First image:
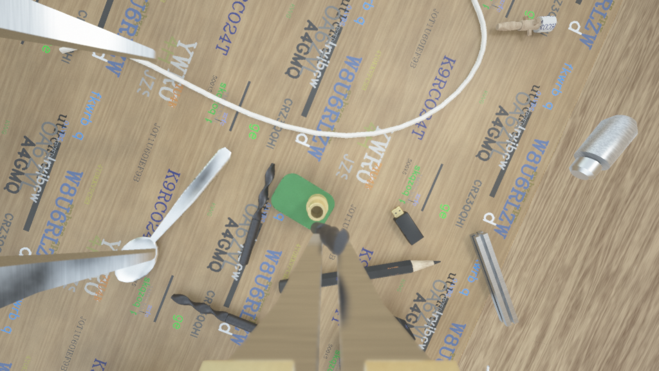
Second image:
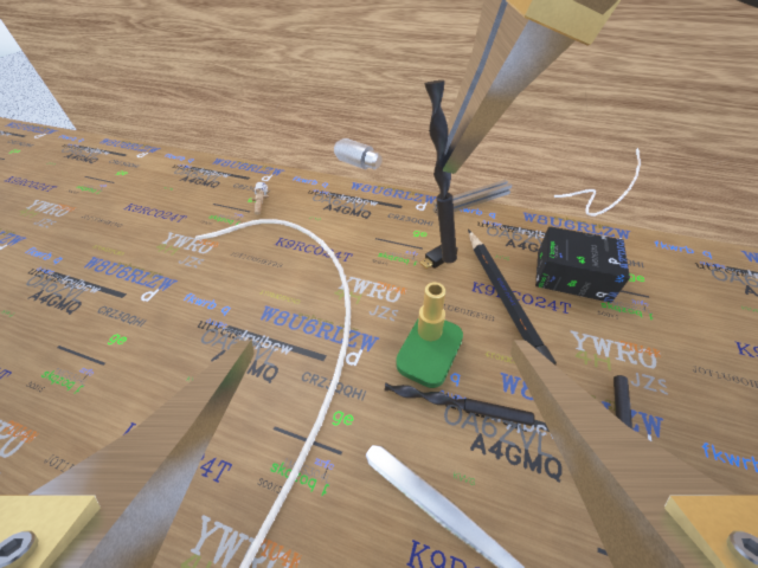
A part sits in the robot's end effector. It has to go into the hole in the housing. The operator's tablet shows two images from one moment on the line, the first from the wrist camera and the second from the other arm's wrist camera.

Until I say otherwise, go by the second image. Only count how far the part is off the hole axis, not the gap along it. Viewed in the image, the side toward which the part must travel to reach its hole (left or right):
Left
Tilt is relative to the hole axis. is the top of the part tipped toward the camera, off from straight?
no
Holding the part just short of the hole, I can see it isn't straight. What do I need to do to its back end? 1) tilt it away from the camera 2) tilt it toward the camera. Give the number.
2
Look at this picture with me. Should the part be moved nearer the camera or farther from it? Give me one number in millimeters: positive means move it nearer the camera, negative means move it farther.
+2 mm
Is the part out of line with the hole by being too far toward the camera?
No
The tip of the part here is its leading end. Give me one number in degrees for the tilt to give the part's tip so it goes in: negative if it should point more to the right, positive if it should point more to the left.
+11°
